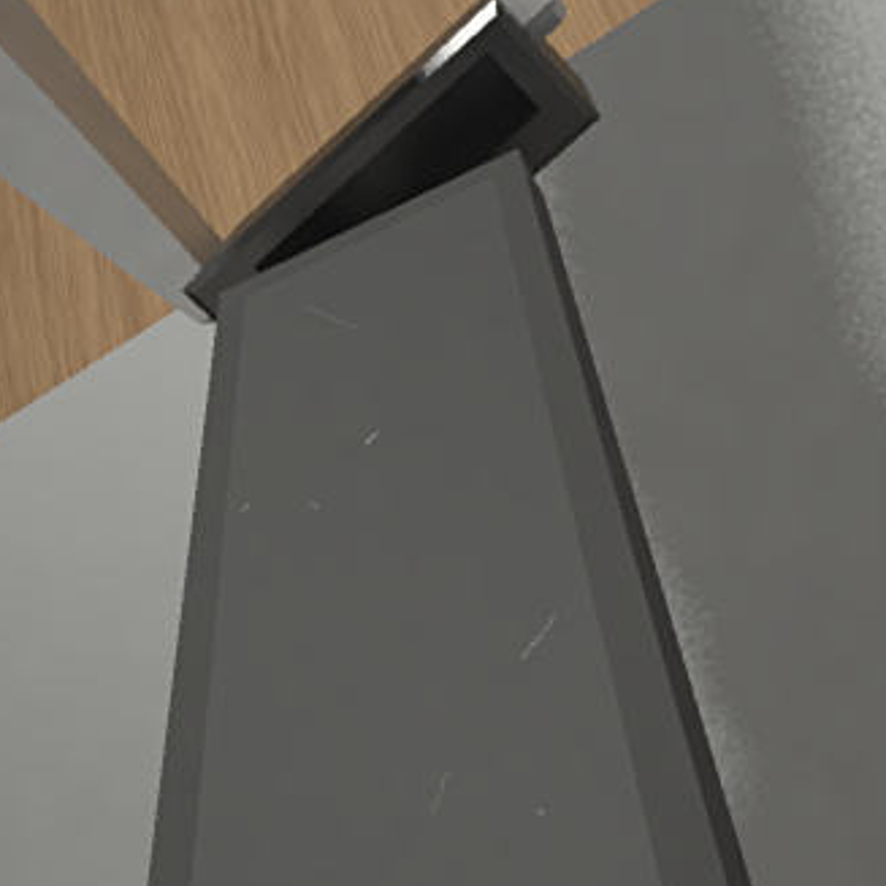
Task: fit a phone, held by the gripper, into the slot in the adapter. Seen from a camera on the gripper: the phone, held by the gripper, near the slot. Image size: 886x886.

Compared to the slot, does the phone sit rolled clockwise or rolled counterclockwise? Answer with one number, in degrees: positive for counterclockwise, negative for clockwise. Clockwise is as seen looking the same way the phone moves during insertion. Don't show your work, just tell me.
-15.7

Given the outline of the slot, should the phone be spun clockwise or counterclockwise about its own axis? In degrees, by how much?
Counterclockwise, 15.7°

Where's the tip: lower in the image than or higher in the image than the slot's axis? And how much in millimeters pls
Lower, 3.1 mm

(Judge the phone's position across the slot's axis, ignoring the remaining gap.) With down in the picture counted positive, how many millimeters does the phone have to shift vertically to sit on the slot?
-3.1 mm

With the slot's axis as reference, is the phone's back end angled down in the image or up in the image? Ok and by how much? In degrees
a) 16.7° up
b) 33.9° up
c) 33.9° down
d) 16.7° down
d

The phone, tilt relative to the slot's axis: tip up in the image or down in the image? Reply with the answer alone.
Up

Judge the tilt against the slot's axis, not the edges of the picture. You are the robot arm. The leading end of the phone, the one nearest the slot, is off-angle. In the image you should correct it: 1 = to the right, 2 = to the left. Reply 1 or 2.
1

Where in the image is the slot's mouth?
(395, 190)

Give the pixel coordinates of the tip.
(381, 242)

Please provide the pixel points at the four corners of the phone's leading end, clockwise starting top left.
(227, 292), (514, 152), (537, 193), (254, 329)

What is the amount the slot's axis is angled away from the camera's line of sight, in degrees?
12.8°

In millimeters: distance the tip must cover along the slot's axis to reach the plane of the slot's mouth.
Unclear when looking along the axis: roughly 7 to 28 mm. A look from the side would help.

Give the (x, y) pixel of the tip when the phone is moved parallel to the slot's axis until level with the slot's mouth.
(393, 209)

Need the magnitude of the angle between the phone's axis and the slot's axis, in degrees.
18.1°
